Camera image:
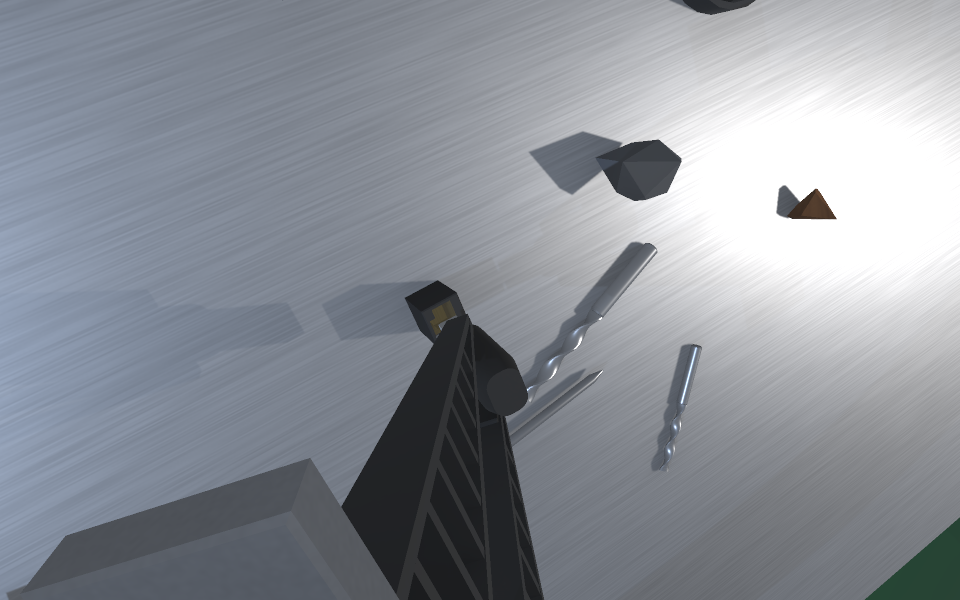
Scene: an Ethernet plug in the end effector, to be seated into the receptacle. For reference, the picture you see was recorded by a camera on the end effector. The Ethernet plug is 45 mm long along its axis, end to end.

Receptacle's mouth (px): (447, 320)
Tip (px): (453, 334)
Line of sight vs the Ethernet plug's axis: 28°
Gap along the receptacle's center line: 11.1 mm
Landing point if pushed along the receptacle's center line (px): (441, 324)
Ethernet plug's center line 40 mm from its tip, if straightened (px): (508, 379)
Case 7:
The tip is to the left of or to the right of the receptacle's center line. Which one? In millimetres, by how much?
Left, 2.2 mm
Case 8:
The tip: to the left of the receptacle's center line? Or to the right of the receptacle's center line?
Left
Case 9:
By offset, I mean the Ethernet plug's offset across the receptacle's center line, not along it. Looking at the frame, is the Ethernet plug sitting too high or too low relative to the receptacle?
Too low
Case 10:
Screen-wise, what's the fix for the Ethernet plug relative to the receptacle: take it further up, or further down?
Take it further up on the screen.
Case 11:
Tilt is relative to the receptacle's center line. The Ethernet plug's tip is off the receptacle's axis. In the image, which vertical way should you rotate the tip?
Down
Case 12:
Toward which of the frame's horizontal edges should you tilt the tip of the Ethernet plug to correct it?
Toward the bottom edge
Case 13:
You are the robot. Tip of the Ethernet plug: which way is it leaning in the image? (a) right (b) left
a
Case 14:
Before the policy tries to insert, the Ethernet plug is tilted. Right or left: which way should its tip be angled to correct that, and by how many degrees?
Left, 3 degrees
